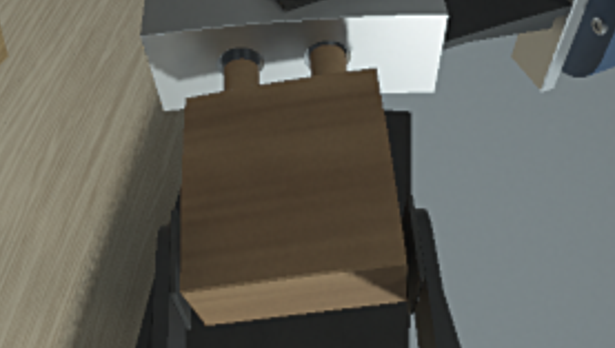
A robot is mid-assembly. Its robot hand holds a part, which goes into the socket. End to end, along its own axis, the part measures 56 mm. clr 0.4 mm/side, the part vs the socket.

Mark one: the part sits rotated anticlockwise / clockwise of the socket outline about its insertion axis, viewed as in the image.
anticlockwise
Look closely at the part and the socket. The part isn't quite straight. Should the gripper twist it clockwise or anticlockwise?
clockwise
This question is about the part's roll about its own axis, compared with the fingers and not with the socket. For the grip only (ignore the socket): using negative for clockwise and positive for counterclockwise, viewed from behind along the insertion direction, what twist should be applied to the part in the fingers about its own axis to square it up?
-8.4°
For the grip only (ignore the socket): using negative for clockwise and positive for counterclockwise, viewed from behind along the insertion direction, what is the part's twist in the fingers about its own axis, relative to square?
8.4°
